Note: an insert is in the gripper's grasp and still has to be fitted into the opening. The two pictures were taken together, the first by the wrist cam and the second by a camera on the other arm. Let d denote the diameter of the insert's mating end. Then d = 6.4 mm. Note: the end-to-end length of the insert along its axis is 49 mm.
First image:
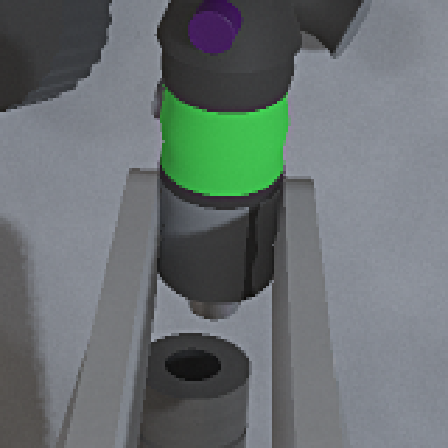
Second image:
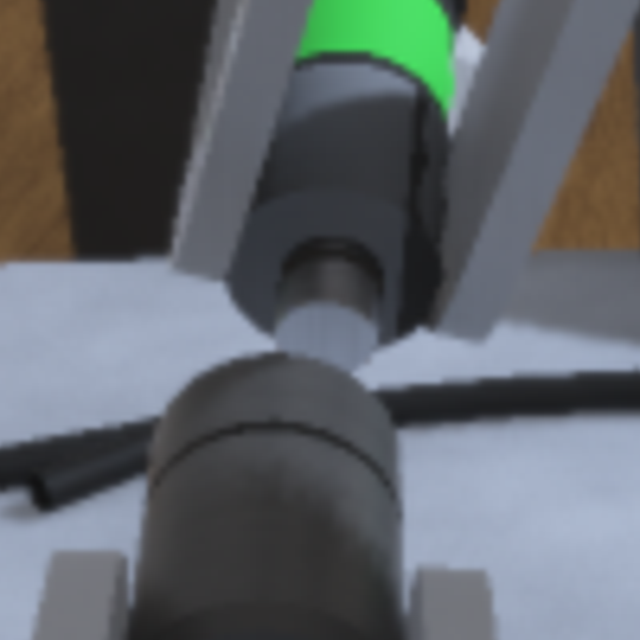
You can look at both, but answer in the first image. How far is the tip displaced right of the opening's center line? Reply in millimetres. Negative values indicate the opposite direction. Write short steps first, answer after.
Tip at (213, 301), opening at (193, 364)
Gap along the axis ≈ 10.3 mm
Pushed straight in, it lands at (209, 377)
Its miss has a component of 17.0 px right
Scale that way ≈ 8.21 px/mm
Offset = 17.0 / 8.21 = 2.1 mm
Answer: 2.1
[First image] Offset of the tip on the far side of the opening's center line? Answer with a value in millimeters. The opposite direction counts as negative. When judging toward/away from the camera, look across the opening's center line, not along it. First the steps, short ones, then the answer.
The first image: tip at (213, 301), opening at (193, 364)
The second image: tip at (325, 340), opening at (276, 461)
Let g be the gap along the axis, d the offset away from the first image's camera, and s the offset to the right in the first image
s ≈ 2.1 mm
In the first image it looks 7.2 mm out along the axis: 0.84 g + 0.54 d = 7.2
In the second image it looks 7.4 mm out along the axis: 0.54 g - 0.82 d - 0.18 s = 7.4
Solving: g = 10.3 mm, d = -2.7 mm
Answer: -2.7
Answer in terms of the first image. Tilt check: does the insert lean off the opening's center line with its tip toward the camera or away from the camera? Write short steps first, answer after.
If it were straight, the insert would be seen about 60° from end-on
It's seen about 47° from end-on
Its rear end leans 60 - 47 = 13° toward the camera, so its tip points away from the camera
Answer: away
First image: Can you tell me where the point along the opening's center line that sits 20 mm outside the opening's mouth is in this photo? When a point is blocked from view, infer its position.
(200, 215)
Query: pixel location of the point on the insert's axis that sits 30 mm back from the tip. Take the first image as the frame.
(226, 85)
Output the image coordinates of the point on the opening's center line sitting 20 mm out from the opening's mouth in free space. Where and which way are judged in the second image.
(285, 291)
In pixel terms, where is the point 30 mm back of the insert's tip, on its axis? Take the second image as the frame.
(357, 49)
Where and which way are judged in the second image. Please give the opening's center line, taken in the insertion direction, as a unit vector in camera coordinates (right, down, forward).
[0.00, 0.45, -0.90]
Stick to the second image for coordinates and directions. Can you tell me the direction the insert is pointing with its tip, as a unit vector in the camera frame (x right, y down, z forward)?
[-0.07, 0.63, -0.77]
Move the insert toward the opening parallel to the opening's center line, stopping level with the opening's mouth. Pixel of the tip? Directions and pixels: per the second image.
(323, 431)
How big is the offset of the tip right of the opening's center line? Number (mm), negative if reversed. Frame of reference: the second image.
2.6
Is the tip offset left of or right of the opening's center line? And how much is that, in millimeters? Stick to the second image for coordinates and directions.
right, 2.6 mm
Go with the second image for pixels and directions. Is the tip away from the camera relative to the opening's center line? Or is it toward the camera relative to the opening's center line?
toward
